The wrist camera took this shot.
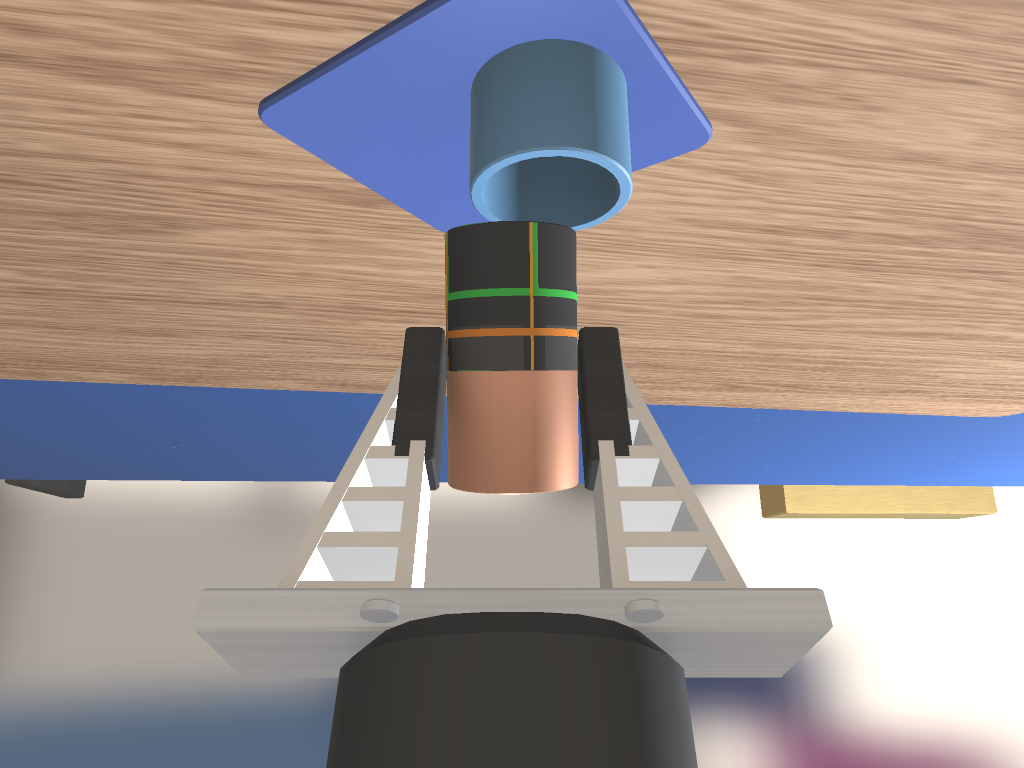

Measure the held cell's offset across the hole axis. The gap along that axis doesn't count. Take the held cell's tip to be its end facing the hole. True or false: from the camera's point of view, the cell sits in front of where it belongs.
False

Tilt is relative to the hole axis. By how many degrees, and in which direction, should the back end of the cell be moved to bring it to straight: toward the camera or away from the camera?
17°, toward the camera

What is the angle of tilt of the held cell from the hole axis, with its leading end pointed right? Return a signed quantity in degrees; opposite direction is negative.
0

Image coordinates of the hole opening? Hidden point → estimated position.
[550, 196]

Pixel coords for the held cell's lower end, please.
[510, 233]

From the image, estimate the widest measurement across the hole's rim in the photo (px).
139 px

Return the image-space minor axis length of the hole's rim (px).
73 px

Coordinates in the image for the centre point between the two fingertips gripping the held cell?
[511, 345]

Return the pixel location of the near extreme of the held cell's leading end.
[508, 219]

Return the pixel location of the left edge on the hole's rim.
[481, 197]

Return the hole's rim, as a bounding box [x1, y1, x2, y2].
[481, 156, 620, 229]

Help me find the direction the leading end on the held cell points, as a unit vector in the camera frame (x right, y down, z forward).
[-0.01, -1.00, -0.02]

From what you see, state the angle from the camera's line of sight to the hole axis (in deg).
59°

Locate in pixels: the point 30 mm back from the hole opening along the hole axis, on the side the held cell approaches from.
[554, 338]

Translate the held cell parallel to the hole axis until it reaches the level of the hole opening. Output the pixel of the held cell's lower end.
[510, 201]

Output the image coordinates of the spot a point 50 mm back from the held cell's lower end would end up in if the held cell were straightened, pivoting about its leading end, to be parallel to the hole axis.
[511, 484]
